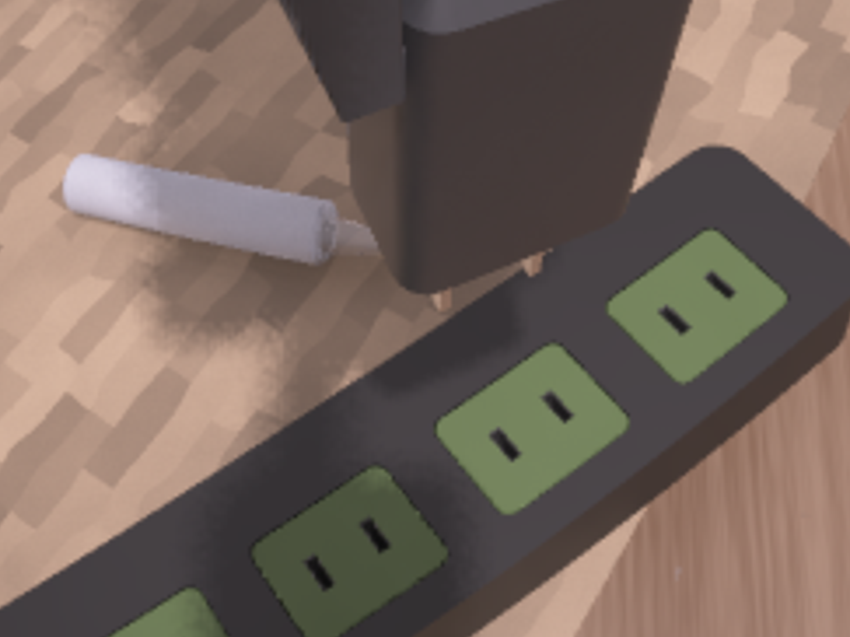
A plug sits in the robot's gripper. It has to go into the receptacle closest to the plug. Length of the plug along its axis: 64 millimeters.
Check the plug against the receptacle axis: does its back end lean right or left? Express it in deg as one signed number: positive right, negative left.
+9
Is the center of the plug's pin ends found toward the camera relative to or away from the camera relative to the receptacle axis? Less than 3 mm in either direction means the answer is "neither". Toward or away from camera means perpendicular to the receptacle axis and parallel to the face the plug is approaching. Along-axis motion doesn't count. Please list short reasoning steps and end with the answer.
Bottom at (479, 273), receptacle at (531, 425)
Gap along the axis ≈ 74.2 mm
Pushed straight in, it lands at (523, 487)
Its miss has a component of 60.0 px toward the camera
Scale that way ≈ 4.78 px/mm
Offset = 60.0 / 4.78 = 12.6 mm
So: Toward
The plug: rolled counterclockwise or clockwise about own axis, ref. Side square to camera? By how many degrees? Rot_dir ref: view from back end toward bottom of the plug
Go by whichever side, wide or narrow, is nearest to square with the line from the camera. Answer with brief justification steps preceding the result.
Across its bottom, its midline runs from (429, 293) to (527, 254)
Square to the camera, that would run from (424, 266) to (533, 280)
So it's rolled about 32° counterclockwise
So: Counterclockwise, 32 deg
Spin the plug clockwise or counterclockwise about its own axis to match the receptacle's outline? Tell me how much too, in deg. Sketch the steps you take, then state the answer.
Across its bottom, its midline runs from (429, 293) to (527, 254)
Matched to the receptacle, that would run from (433, 301) to (522, 247)
So it's rolled about 10° clockwise
So: Counterclockwise, 10 deg
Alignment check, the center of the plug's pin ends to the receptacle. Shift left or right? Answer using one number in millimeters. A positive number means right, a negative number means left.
+3.6
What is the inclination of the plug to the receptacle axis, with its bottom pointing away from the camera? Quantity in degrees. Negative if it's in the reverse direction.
+6
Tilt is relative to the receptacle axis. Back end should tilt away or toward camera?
away
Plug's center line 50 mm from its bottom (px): (513, 11)
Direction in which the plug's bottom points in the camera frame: [-0.10, 0.60, 0.80]
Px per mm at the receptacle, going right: 5.2
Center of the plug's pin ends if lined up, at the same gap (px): (492, 193)
